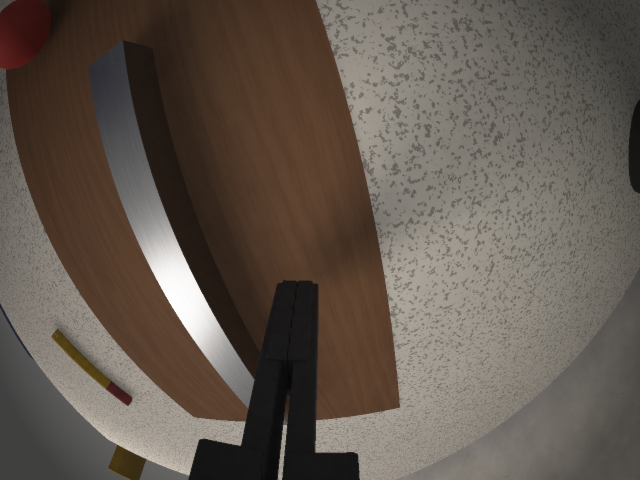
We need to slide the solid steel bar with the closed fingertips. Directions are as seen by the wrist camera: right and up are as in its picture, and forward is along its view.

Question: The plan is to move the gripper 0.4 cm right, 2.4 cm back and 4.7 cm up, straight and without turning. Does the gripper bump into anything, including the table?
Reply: No

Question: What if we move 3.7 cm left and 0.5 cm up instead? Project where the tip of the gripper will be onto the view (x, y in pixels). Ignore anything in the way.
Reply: [226, 289]

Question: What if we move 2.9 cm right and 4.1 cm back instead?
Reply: [377, 330]

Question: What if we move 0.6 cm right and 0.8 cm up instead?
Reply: [310, 286]

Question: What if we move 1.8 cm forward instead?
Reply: [301, 294]

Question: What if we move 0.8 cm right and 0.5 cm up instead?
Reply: [315, 292]
